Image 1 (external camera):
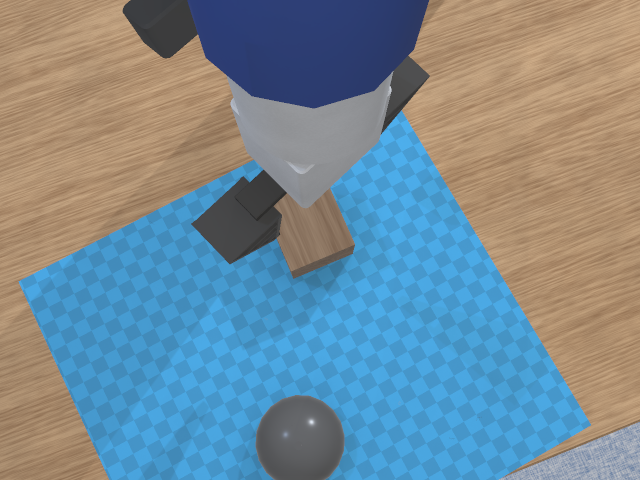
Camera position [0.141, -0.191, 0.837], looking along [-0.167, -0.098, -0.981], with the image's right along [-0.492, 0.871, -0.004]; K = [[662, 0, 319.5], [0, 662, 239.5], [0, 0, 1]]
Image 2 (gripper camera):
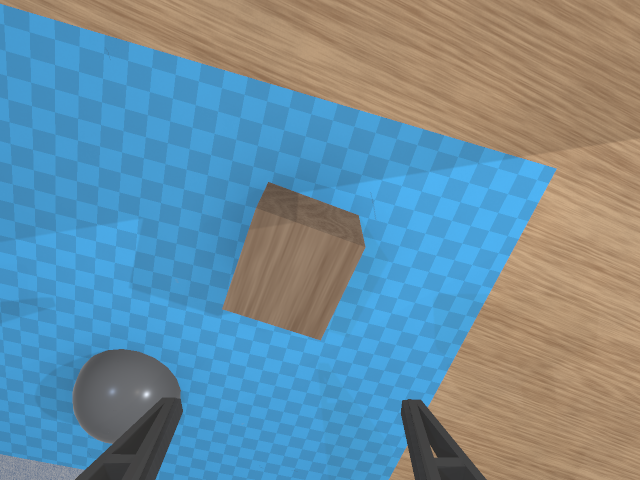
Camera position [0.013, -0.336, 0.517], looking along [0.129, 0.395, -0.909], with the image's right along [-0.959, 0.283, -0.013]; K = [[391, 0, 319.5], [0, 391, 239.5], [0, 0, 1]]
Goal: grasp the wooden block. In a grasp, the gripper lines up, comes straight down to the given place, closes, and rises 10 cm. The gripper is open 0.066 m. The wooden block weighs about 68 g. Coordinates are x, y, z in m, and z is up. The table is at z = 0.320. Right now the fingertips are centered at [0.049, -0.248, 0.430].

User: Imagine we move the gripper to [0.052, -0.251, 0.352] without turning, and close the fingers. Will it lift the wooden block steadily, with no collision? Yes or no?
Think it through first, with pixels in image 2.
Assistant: Open fingertips: [227, 271] and [364, 272]
Their height above the table: 0.032 m
Way in: clear.
The fingers overlap it by 0.008 m from their tips.
Width at the pads: 0.056 m
Once gripped, the pads press on it about 20° from head-on.
Weight: about 68 g
Center of mass: [294, 259], 0.001 m horizontally from the middle of where it's gripped
The pads can hold that.
Answer: Yes

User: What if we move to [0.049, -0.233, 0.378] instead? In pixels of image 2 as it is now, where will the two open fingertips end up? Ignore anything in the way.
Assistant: [236, 333] and [387, 334]

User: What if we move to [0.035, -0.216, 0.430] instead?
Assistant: [261, 465] and [462, 467]

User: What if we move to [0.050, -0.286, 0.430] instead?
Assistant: [118, 304] and [368, 305]

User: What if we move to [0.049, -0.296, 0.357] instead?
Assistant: [192, 186] and [347, 186]

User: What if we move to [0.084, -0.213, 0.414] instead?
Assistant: [151, 452] and [321, 453]

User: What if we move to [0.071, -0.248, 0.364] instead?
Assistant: [185, 299] and [327, 300]

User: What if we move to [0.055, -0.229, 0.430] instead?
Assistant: [189, 449] and [393, 451]

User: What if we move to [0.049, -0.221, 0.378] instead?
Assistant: [246, 354] and [392, 355]
